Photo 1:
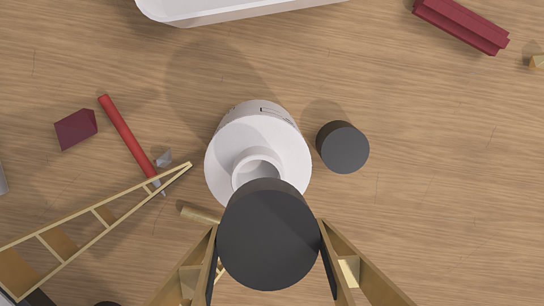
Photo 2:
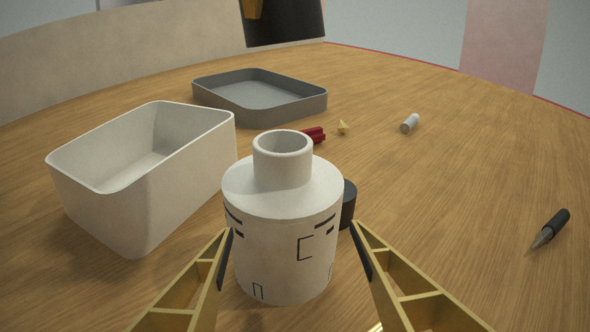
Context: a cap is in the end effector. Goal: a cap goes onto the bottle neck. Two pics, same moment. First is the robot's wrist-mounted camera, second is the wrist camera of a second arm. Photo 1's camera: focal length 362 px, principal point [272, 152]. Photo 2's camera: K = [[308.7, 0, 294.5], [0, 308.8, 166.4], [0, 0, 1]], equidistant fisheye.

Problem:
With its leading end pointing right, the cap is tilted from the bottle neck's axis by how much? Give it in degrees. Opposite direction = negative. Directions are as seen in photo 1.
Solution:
0.1
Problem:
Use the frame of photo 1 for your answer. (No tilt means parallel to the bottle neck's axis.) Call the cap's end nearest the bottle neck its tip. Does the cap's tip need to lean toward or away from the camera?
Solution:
It needs to lean toward the camera.
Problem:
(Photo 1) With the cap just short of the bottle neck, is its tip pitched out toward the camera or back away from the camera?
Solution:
Back away from the camera
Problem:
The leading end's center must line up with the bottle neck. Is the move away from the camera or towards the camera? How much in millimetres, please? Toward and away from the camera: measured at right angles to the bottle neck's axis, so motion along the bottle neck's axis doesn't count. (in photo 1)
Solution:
Away, 1 mm
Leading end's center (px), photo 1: [267, 219]
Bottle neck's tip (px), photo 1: [258, 181]
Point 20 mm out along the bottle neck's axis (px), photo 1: [258, 195]
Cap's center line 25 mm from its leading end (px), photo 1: [268, 239]
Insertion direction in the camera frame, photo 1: [-0.04, -0.27, 0.96]
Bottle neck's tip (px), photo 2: [282, 141]
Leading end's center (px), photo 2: [285, 41]
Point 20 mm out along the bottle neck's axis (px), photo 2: [282, 101]
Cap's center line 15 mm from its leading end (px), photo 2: [280, 8]
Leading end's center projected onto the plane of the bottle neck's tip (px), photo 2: [285, 138]
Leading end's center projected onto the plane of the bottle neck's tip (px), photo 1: [264, 179]
